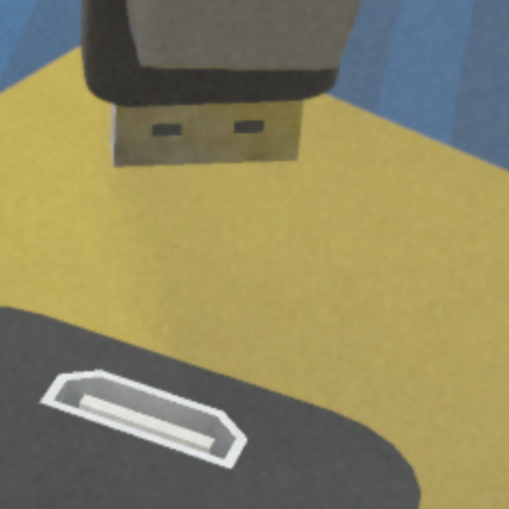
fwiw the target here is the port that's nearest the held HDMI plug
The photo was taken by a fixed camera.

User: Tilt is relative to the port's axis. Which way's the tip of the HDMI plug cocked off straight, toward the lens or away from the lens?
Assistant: Away

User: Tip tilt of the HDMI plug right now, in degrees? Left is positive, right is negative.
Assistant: -3°

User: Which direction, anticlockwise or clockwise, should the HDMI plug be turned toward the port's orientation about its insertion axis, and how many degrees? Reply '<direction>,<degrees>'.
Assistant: clockwise,27

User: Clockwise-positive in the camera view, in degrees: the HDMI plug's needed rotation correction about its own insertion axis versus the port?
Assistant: 27°

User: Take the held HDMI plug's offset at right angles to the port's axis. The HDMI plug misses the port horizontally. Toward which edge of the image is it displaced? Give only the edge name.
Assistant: right

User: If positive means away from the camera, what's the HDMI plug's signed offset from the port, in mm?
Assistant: +0.8 mm
